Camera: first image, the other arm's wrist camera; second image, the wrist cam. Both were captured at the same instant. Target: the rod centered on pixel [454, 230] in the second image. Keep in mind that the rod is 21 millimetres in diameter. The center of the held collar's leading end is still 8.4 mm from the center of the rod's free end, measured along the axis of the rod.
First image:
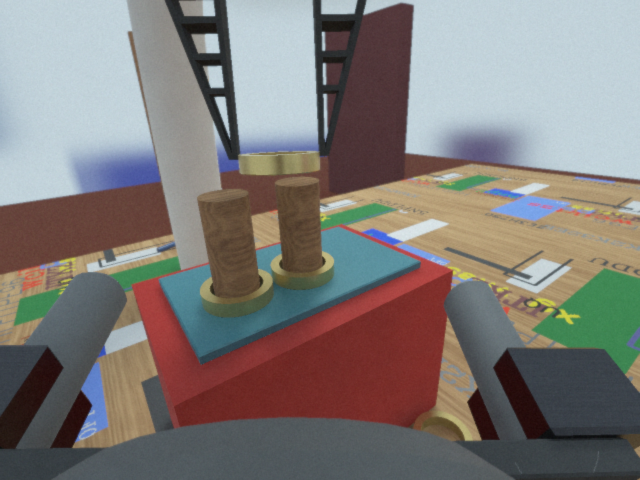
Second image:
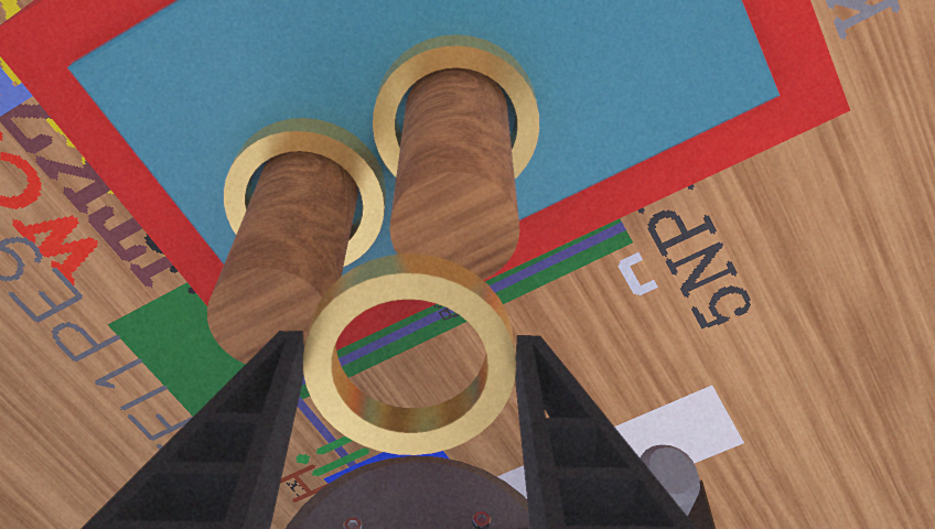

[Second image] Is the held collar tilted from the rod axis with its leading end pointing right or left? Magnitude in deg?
left, 1°
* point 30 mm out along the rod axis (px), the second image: (453, 338)
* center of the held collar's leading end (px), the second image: (411, 345)
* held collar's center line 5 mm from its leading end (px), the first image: (279, 158)
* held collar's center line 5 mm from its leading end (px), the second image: (410, 361)
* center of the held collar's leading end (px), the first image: (280, 170)
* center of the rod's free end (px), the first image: (297, 181)
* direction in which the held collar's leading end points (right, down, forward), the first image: [0.04, 0.95, 0.30]
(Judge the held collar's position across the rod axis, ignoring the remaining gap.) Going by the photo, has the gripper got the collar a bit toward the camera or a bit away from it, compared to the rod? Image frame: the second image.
A bit away from the camera, 17.0 mm.
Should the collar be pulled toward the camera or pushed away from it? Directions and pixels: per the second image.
pulled
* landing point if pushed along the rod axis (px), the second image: (413, 316)
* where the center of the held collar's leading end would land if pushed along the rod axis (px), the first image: (282, 190)
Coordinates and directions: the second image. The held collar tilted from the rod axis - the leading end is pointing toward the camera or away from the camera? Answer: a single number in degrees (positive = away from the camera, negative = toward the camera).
5
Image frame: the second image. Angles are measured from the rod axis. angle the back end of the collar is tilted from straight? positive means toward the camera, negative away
+5°
